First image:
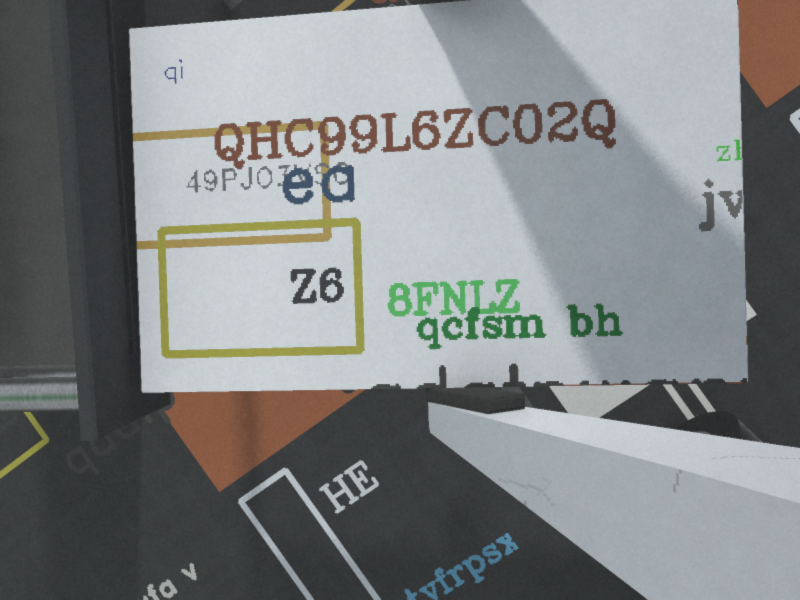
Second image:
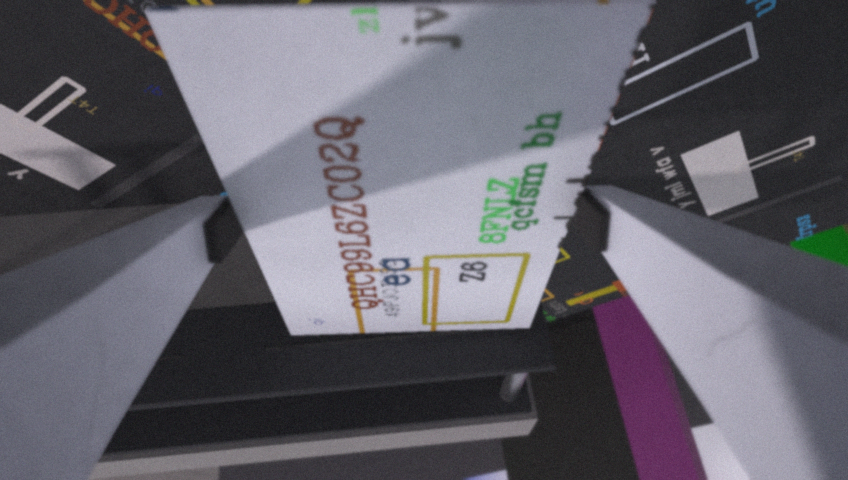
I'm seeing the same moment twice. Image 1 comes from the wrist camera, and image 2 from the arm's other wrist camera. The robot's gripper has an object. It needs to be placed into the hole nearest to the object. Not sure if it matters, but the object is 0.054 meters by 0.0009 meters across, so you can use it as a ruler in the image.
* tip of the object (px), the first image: [136, 211]
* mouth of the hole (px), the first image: [119, 171]
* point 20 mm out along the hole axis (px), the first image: [249, 163]
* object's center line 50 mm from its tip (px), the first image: [472, 194]
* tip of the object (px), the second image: [410, 329]
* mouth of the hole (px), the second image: [384, 336]
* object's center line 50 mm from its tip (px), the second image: [407, 201]
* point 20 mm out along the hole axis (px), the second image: [380, 297]
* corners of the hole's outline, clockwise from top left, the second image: [266, 343], [499, 322], [500, 329], [266, 350]
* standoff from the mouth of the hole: 2.0 mm
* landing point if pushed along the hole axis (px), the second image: [410, 333]
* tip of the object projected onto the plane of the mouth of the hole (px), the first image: [123, 212]
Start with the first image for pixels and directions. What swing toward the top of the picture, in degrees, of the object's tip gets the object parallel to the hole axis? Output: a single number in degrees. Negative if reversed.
0
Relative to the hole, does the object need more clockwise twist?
No.
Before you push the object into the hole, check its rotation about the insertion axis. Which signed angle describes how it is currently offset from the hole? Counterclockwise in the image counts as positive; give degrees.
-4°
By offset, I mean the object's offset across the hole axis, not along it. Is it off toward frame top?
No
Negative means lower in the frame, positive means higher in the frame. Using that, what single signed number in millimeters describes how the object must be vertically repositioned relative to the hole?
+6.0 mm
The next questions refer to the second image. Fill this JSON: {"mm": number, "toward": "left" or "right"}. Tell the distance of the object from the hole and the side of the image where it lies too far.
{"mm": 6.1, "toward": "right"}
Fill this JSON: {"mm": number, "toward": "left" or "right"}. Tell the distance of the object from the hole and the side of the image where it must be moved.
{"mm": 6.1, "toward": "left"}
